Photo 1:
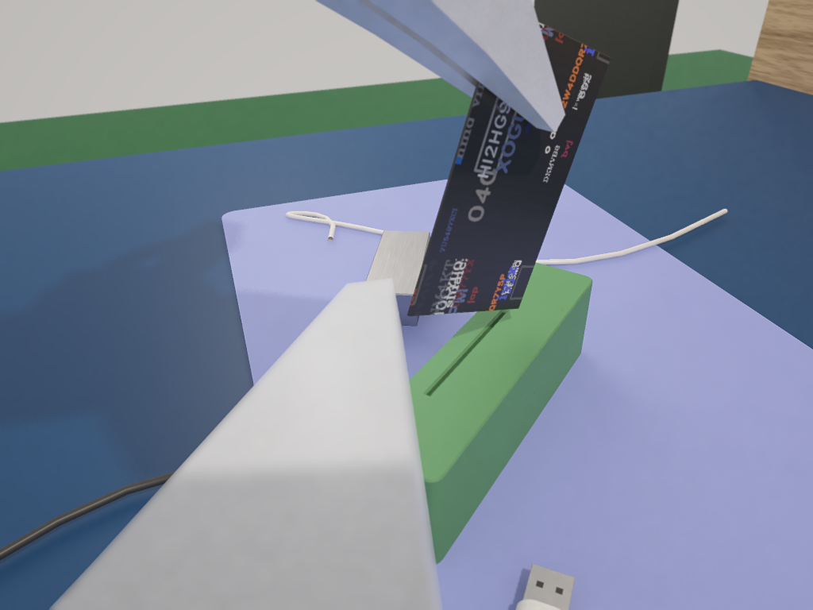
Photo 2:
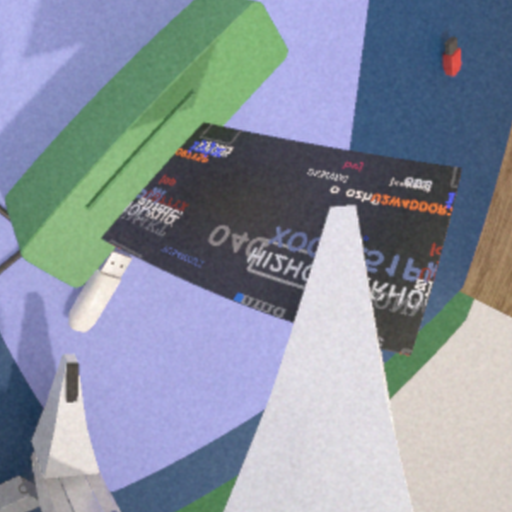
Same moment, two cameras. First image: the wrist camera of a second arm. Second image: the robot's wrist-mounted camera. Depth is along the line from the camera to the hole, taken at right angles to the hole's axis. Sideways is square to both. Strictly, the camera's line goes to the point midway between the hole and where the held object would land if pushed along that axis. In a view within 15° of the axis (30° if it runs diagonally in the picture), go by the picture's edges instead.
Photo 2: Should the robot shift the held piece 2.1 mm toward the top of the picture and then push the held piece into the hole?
No. Swing the held piece's back end 20° toward the bottom of the picture and 7° to the near side, pivoting on its leading end. Turn it 17° counterclockwise, as seen from its back end. Then make that move, and slide it straight in.
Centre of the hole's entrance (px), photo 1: [469, 348]
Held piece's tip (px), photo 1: [467, 312]
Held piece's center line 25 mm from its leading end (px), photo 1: [492, 239]
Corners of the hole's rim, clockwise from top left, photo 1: [501, 311], [505, 312], [431, 392], [427, 391]
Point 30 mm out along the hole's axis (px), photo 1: [472, 272]
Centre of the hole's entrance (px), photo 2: [139, 149]
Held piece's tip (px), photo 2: [155, 175]
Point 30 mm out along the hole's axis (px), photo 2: [181, 191]
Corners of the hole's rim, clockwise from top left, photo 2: [190, 93], [192, 96], [90, 207], [88, 204]
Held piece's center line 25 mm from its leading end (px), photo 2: [219, 196]
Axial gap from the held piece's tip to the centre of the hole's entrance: 16.1 mm
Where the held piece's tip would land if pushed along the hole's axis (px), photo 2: [135, 154]
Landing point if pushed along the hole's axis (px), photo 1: [466, 351]
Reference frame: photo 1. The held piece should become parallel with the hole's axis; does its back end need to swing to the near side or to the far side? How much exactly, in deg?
Near side, 14°
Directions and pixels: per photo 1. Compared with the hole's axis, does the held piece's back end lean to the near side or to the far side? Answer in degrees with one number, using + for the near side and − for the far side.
-14
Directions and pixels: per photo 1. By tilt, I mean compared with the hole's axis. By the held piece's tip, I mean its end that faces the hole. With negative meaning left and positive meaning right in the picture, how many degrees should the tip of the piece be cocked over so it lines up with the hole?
16°
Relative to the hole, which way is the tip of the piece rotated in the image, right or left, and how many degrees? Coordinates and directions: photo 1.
Left, 16 degrees
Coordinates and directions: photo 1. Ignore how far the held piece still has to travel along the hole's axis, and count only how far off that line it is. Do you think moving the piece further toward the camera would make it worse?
Yes
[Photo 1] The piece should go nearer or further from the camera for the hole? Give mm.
Further, 1.8 mm.
